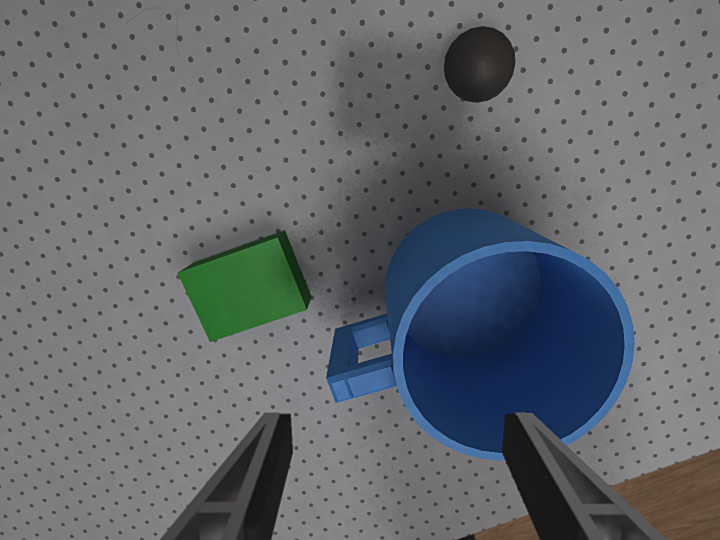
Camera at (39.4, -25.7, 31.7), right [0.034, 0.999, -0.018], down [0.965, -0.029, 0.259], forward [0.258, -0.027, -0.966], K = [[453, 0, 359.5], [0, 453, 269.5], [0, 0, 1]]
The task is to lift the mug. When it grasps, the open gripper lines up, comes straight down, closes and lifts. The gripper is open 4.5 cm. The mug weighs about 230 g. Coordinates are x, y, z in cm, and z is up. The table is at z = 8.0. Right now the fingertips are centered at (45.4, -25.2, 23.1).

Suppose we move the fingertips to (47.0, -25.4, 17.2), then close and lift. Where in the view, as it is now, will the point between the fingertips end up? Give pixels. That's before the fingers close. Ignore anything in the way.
(383, 372)

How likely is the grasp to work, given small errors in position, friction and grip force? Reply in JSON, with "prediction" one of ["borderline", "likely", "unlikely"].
{"prediction": "unlikely"}
